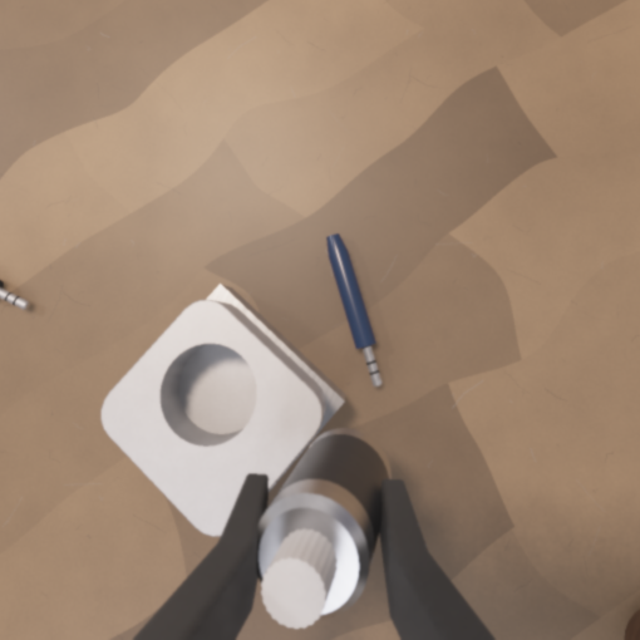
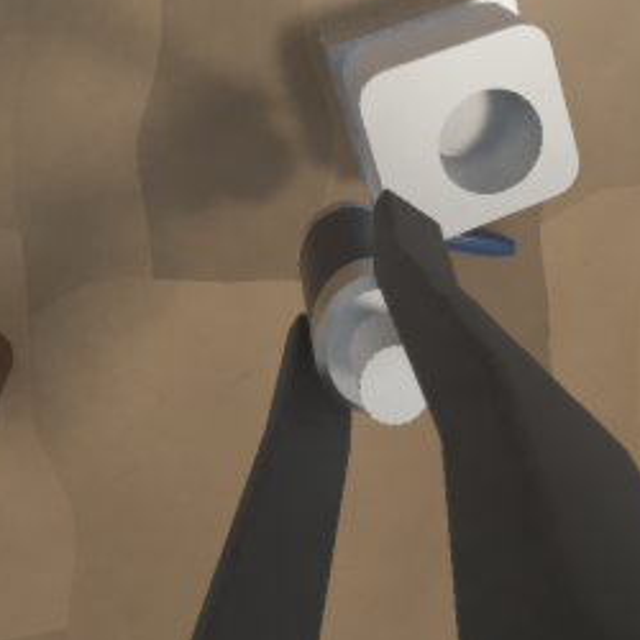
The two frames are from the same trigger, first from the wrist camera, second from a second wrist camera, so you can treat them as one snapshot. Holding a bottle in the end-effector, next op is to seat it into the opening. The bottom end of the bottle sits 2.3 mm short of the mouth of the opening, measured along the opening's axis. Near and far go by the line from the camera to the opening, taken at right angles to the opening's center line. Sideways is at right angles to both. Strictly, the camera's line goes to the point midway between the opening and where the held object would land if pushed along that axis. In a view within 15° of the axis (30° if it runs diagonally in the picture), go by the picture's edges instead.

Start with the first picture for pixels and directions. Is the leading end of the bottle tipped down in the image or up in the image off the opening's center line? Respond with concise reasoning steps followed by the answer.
Leading end at (347, 472)
50 mm back along its center line: (306, 563)
If it were straight, that would be at (344, 526)
The difference has a component of 39.4 px down in the image
At about 5.5 px/mm, that's 39.4 / 5.5 = 7.2 mm
Its rear end leans asin(7.2 / 50) = 8° that way, so its leading end points up in the image
=> up
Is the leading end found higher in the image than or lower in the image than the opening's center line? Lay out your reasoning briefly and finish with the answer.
Leading end at (347, 472), opening at (208, 393)
Gap along the axis ≈ 2.3 mm
Pushed straight in, it lands at (347, 470)
Its miss has a component of 75.1 px down in the image
Scale that way ≈ 3.75 px/mm
Offset = 75.1 / 3.75 = 20.0 mm
=> lower
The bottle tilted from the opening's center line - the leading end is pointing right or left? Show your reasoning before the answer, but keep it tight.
Leading end at (347, 472)
50 mm back along its center line: (306, 563)
If it were straight, that would be at (344, 526)
The difference has a component of 38.6 px left
At about 4.96 px/mm, that's 38.6 / 4.96 = 7.8 mm
Its rear end leans asin(7.8 / 50) = 9° that way, so its leading end points right
=> right
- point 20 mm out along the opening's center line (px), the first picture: (191, 401)
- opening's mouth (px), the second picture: (491, 141)
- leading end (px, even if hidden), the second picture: (346, 249)
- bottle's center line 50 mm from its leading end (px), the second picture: (384, 351)
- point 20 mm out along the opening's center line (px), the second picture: (523, 179)
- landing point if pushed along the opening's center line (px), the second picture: (344, 244)
